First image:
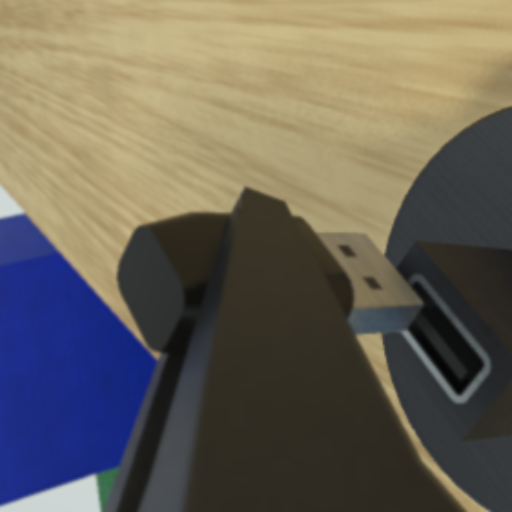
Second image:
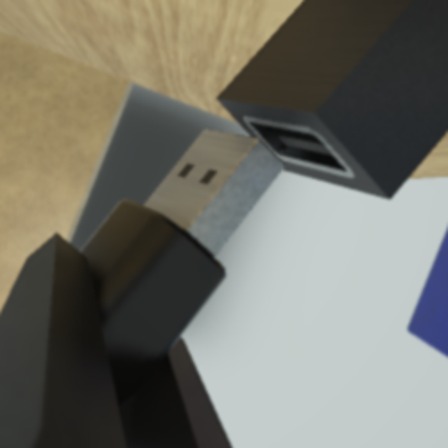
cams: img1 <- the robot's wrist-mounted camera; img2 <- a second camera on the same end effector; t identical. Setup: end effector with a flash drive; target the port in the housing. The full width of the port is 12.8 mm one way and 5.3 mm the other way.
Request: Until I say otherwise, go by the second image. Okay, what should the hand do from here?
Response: Swing the flash drive's back end 3 deg left, pivoting on its tip. Shift the flash drive 4 mm right and 8 mm closer to the camera. Then slide it straight in.
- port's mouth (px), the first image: (437,336)
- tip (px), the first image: (385,280)
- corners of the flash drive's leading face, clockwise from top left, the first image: (366,231), (425,303), (405,332), (348,259)
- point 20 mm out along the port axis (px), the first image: (302,336)
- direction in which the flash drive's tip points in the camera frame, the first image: [0.80, 0.09, 0.59]
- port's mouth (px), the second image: (295,145)
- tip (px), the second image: (243,145)
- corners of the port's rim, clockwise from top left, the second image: (247,120), (315,133), (350,172), (278,155)
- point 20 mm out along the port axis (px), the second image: (159,301)
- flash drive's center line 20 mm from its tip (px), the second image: (126,294)
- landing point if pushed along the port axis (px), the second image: (252,135)
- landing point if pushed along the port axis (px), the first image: (393,281)
